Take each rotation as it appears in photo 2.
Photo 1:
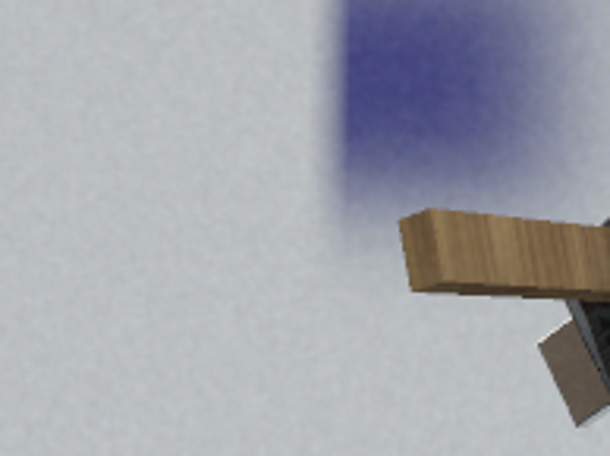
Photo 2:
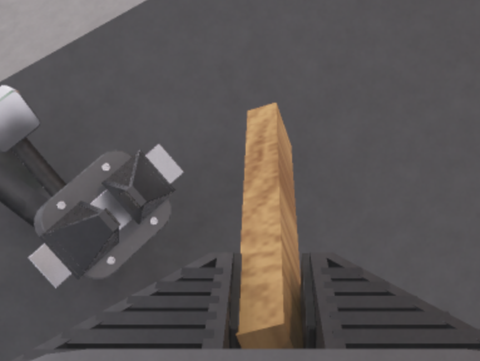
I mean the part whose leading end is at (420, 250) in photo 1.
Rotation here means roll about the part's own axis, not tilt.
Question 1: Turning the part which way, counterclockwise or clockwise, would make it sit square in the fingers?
Clockwise
